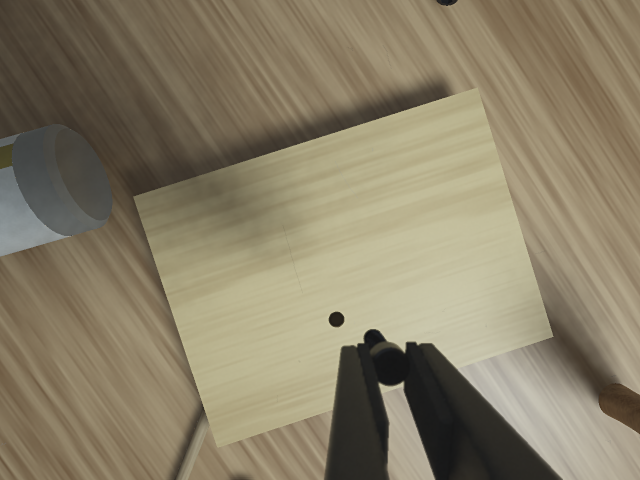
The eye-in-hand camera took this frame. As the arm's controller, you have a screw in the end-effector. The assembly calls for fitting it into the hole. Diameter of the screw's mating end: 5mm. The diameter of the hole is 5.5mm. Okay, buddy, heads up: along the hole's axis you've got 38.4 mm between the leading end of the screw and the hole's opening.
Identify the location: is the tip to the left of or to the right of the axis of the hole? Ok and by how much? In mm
6.3 mm right

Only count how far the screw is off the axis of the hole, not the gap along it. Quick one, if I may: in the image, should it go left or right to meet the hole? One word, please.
left

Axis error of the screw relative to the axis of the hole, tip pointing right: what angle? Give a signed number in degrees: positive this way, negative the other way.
-0.4

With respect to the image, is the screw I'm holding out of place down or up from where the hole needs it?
up

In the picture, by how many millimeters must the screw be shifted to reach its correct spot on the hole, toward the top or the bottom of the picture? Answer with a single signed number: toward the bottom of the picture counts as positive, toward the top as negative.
+3.7 mm
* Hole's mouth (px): [336, 319]
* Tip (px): [372, 338]
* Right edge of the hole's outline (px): [344, 319]
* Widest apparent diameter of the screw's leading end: 20 px
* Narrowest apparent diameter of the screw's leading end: 19 px
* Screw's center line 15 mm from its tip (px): [384, 357]
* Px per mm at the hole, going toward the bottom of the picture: 2.9
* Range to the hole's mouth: 14.4 cm
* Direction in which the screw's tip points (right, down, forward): [-0.04, -0.03, 1.00]
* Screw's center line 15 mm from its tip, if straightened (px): [383, 357]
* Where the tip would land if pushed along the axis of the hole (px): [355, 308]
